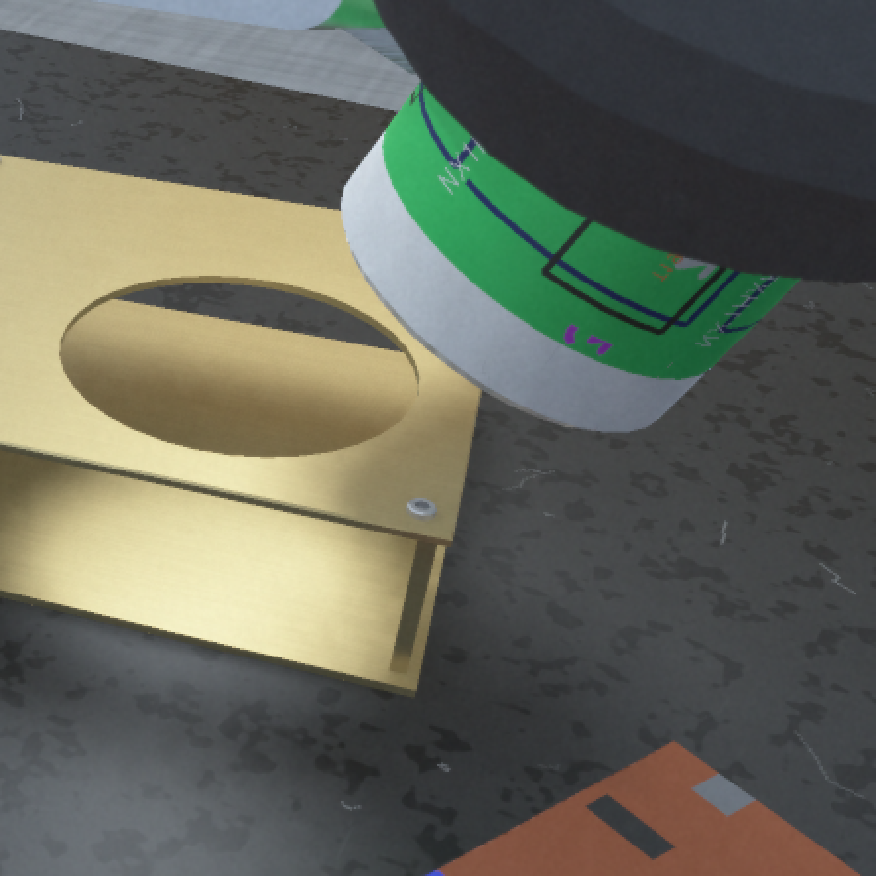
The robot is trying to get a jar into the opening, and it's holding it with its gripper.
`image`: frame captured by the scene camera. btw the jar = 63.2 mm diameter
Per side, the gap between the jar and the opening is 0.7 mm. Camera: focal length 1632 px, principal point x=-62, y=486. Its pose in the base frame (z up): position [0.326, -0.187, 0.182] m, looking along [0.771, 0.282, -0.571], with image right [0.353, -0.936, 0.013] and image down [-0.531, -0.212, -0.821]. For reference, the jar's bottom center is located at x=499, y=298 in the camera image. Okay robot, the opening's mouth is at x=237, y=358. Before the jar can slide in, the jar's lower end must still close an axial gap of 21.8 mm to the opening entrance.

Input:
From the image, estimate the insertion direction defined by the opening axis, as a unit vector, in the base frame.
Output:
[0.00, 0.00, -1.00]

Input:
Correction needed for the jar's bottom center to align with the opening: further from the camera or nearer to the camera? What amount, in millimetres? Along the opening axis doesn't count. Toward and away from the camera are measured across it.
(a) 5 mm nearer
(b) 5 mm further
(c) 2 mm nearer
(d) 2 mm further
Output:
b

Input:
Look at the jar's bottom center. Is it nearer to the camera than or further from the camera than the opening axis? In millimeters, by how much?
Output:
Nearer, 5 mm

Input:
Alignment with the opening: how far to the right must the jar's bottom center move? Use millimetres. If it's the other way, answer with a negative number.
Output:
-42

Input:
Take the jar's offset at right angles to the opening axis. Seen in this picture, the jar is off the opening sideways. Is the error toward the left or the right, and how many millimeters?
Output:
Toward the right, 42 mm

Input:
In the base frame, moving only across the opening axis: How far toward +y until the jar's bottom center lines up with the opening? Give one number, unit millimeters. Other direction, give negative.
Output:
42

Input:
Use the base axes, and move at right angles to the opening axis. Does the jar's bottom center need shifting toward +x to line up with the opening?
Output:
Yes

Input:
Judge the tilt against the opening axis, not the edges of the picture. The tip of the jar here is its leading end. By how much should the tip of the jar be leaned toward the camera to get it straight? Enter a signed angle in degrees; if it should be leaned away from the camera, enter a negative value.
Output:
3°

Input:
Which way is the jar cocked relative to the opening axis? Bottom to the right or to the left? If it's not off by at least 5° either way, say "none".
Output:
Left

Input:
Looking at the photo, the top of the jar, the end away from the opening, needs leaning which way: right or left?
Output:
left

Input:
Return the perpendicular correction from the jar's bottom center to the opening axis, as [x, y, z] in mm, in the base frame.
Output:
[2.1, 41.8, 0.0]
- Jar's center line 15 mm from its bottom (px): x=557, y=230
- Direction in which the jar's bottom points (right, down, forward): [-0.39, 0.64, 0.66]
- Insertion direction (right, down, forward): [-0.01, 0.82, 0.57]
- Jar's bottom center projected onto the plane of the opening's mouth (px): x=473, y=409
